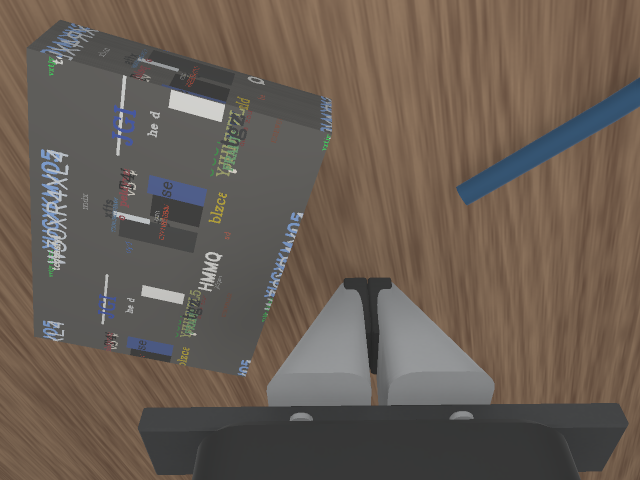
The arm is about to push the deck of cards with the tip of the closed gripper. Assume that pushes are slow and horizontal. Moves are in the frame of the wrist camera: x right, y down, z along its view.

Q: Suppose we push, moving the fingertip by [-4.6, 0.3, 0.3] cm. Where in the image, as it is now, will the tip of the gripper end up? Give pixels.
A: [212, 309]

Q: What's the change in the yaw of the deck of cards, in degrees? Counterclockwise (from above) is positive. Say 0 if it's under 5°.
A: -26

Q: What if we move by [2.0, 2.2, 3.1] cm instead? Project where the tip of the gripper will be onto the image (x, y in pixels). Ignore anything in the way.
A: [416, 352]

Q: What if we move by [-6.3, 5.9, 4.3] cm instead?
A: [187, 444]

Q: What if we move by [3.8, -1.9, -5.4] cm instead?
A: [585, 232]
